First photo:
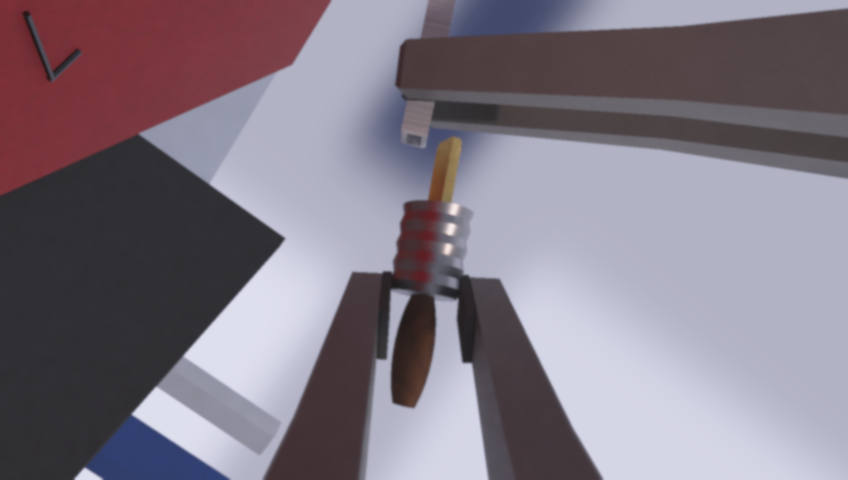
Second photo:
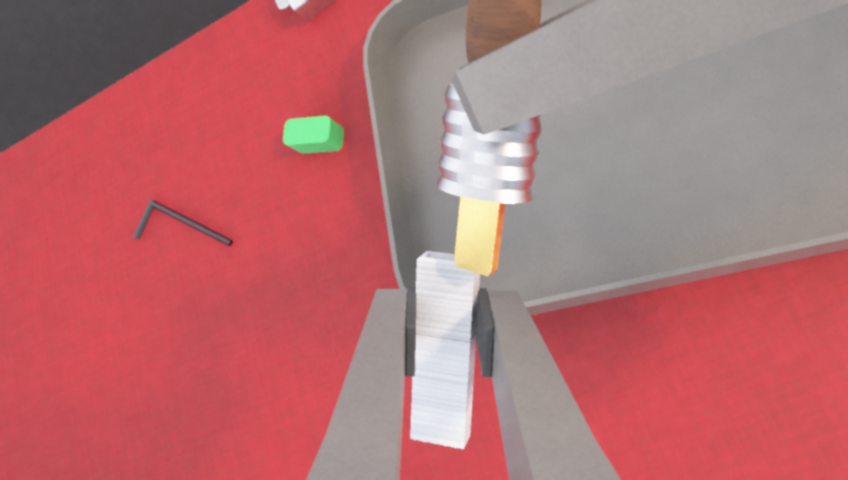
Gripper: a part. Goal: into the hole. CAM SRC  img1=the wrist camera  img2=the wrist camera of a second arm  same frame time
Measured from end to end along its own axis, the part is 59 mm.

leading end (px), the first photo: (450, 141)
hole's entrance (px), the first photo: (413, 140)
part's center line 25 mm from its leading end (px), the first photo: (430, 248)
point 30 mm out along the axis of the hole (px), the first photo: (387, 263)
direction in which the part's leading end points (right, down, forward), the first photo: [0.17, -0.97, 0.15]
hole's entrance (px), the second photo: (449, 257)
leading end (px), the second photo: (474, 270)
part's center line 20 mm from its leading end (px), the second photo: (485, 171)
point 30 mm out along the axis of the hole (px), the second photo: (456, 114)
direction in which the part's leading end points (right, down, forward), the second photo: [-0.08, 0.95, 0.29]
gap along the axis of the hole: 0.4 mm
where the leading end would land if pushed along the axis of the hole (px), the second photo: (474, 272)
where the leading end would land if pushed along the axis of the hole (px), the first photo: (450, 139)
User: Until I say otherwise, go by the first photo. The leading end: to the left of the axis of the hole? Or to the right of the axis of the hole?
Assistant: right
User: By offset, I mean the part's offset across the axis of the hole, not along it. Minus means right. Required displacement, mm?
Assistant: 8.3 mm
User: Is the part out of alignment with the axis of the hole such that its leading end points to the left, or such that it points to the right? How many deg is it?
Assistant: 1° left
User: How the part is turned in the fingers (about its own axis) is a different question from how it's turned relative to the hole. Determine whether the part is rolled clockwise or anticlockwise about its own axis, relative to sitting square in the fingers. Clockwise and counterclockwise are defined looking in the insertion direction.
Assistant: clockwise
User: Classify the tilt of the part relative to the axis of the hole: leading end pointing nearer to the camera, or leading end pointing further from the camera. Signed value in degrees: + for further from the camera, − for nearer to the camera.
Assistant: 3
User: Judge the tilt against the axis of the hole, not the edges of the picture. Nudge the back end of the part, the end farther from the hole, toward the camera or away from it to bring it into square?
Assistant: Away from it
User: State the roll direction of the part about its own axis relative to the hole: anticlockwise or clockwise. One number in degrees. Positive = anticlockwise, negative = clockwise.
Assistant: -19
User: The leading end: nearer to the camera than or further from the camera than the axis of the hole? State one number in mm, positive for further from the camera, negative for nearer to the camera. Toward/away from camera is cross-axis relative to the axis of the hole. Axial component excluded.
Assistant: -7.4
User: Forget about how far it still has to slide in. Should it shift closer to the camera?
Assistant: No
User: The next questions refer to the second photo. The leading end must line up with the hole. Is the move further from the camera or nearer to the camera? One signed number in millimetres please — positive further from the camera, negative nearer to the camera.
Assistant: 9.8
